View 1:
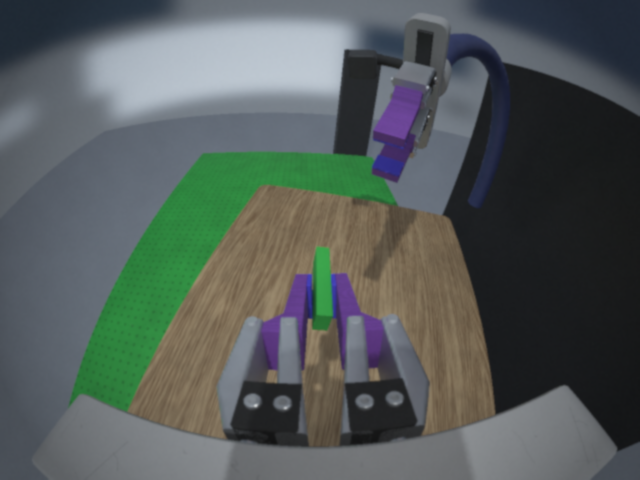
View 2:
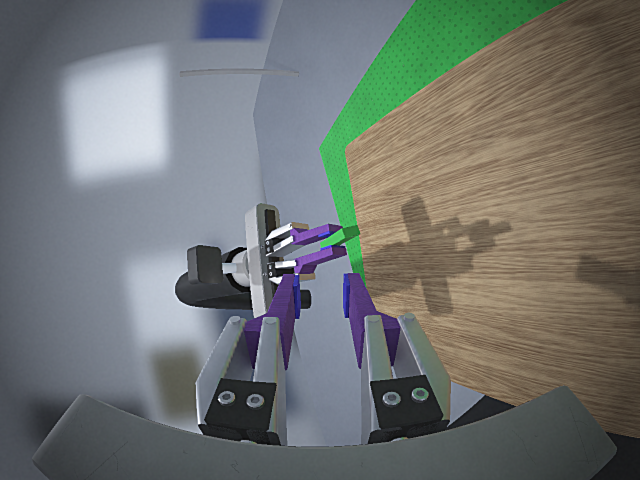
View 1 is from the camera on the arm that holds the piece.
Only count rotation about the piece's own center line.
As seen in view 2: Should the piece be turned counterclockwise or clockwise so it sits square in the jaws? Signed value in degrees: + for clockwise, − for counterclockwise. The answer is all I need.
10
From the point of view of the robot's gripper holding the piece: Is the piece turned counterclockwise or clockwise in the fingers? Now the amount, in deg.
10° clockwise
